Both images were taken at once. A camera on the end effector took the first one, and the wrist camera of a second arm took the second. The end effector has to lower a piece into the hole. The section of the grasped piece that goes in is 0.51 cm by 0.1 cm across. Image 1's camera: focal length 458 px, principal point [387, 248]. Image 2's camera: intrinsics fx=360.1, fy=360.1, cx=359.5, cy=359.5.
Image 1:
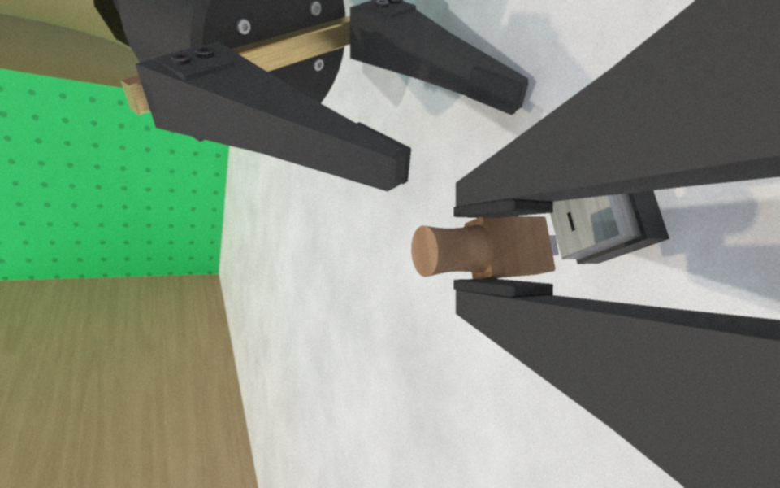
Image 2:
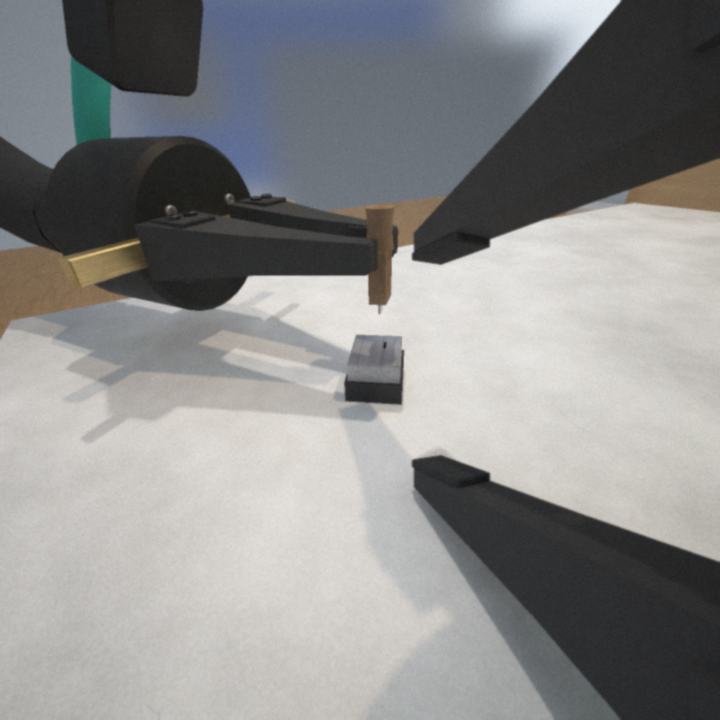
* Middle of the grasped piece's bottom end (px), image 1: [555, 245]
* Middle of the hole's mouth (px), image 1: [571, 221]
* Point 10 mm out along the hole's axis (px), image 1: [544, 220]
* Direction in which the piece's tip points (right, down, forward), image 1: [0.88, -0.03, 0.48]
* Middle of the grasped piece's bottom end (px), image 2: [380, 312]
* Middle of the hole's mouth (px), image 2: [384, 345]
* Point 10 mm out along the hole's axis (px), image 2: [385, 322]
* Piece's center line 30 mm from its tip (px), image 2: [379, 235]
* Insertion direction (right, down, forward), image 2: [0.02, 0.85, 0.52]
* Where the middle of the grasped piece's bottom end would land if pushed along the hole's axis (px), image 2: [380, 336]
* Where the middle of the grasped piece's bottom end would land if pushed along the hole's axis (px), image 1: [585, 245]
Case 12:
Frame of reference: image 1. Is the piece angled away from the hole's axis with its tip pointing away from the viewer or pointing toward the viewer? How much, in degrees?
Away, 1 degree
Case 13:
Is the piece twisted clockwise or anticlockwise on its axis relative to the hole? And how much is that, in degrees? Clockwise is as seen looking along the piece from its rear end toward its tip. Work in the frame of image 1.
Clockwise, 7 degrees
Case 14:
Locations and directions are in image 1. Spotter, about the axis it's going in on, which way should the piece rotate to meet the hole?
Counterclockwise
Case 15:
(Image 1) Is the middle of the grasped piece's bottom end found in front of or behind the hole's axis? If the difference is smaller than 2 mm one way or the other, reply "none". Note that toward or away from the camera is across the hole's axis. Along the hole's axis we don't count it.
In front
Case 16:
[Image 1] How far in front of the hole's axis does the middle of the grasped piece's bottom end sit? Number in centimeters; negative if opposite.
0.50
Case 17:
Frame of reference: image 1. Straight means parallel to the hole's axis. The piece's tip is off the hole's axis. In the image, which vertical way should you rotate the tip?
Down
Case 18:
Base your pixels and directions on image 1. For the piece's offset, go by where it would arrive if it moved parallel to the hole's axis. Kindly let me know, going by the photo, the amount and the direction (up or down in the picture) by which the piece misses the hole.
Down, 6.3 mm
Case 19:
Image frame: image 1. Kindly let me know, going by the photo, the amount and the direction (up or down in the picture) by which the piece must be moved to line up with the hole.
Up, 6.3 mm
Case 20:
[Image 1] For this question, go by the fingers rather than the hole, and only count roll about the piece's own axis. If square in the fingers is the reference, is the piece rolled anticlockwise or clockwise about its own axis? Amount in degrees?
Anticlockwise, 12 degrees
